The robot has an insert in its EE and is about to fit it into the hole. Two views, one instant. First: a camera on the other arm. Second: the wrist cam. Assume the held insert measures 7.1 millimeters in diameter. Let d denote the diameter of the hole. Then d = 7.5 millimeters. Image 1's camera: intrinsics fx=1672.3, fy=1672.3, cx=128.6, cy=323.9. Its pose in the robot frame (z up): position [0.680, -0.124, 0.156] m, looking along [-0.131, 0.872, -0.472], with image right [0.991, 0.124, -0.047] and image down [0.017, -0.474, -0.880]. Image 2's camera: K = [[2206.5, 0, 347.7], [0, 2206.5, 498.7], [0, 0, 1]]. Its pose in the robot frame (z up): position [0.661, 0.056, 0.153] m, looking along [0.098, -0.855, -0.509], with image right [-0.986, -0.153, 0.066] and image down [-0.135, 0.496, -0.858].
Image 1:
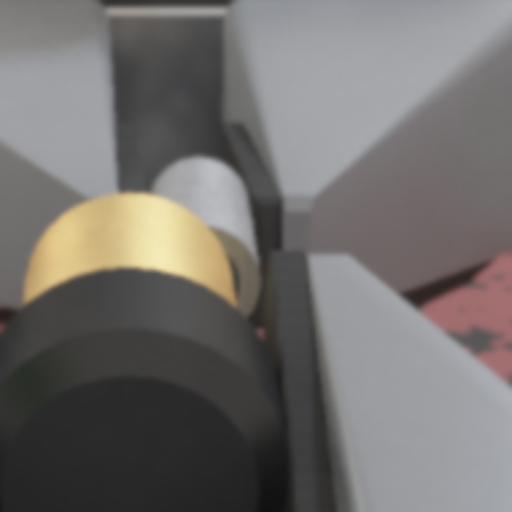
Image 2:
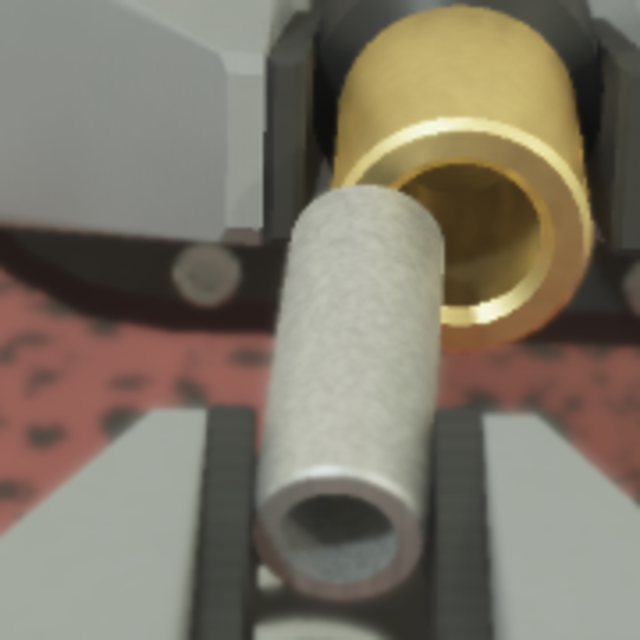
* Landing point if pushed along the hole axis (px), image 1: (201, 288)
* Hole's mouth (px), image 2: (460, 242)
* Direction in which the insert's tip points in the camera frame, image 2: [0.07, -0.66, 0.75]
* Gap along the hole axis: 0.9 mm
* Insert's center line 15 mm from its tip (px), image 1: (199, 222)
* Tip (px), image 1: (200, 283)
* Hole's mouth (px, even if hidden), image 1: (129, 287)
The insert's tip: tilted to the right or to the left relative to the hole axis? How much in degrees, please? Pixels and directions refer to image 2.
Right, 2.1°
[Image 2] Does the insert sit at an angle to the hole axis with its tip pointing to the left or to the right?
Right
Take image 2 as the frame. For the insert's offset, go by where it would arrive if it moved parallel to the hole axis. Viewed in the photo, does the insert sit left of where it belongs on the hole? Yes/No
Yes
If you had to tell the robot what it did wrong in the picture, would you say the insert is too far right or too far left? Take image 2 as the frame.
I'd say it's too far left.
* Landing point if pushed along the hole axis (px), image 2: (367, 241)
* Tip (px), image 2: (367, 250)
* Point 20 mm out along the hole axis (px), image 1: (129, 175)
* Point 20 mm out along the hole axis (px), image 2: (465, 486)
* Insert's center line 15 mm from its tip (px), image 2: (345, 461)
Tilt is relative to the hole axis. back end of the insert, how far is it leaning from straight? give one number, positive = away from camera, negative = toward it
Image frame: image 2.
+6.8°
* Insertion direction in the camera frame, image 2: [0.03, -0.57, 0.82]
